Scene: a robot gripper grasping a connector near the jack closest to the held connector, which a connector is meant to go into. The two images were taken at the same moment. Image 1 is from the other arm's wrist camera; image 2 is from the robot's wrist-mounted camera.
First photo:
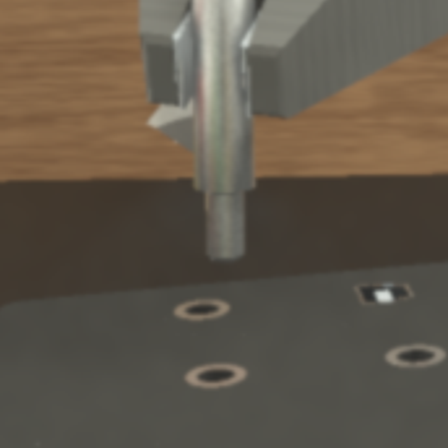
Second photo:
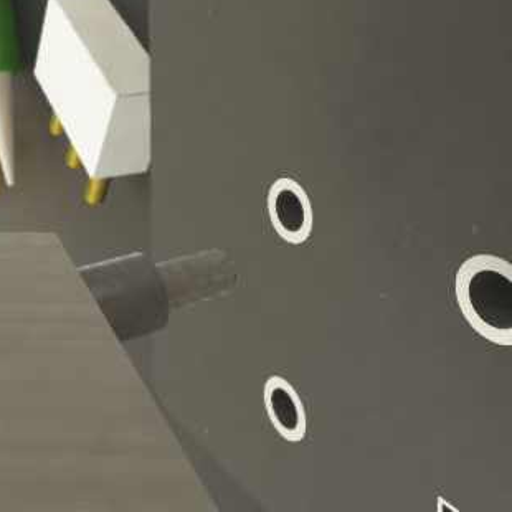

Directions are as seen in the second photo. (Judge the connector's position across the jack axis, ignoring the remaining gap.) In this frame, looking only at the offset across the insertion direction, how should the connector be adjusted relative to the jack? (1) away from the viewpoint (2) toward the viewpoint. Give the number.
1
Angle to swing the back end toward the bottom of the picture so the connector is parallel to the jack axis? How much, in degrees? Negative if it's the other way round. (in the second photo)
-4
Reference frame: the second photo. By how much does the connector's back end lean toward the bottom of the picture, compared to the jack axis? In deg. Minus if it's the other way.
+4
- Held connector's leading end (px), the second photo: (225, 269)
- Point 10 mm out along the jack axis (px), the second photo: (225, 221)
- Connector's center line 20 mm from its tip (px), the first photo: (224, 125)
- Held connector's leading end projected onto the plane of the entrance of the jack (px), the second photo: (329, 249)
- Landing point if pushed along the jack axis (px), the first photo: (231, 356)
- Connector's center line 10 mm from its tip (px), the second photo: (154, 289)
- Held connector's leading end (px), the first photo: (225, 258)
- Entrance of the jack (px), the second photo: (289, 210)
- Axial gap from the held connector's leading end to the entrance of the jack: 15.2 mm
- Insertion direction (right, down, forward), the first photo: [0.04, 0.98, 0.17]
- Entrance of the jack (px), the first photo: (215, 375)
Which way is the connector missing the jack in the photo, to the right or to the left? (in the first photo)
It's missing it to the right.
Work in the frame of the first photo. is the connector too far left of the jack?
no
